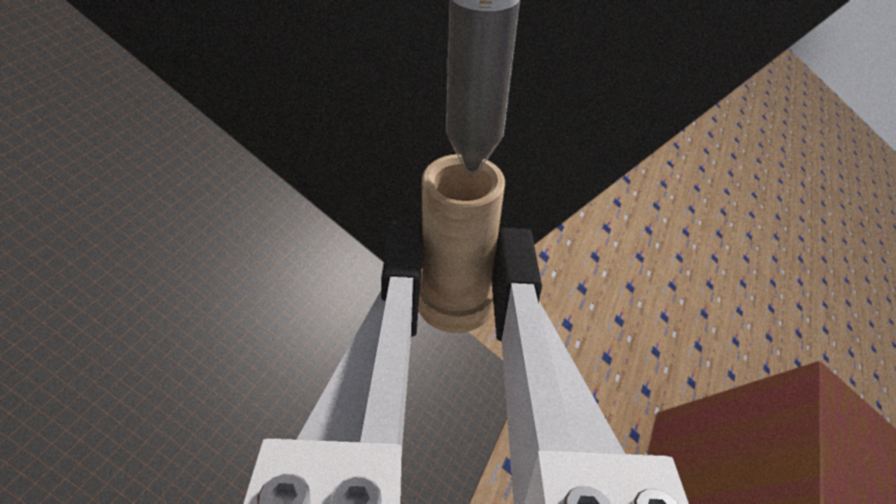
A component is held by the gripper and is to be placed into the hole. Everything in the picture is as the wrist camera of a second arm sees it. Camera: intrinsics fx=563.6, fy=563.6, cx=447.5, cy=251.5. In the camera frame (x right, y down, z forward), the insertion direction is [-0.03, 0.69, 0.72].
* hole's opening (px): [463, 178]
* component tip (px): [471, 170]
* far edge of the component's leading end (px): [472, 166]
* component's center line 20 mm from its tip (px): [478, 79]
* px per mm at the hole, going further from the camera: 3.2
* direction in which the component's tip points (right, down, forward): [-0.03, 0.67, 0.75]
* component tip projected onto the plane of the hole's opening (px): [471, 174]
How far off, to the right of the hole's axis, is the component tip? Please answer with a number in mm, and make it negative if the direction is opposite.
+2
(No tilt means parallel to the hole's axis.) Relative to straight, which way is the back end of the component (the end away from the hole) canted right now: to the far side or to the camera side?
Camera side
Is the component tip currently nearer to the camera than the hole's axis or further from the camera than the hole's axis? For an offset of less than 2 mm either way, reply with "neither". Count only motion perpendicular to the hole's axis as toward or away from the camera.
neither
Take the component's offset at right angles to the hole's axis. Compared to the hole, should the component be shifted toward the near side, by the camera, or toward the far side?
Toward the near side, 1 mm.
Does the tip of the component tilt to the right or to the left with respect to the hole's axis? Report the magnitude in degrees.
0°
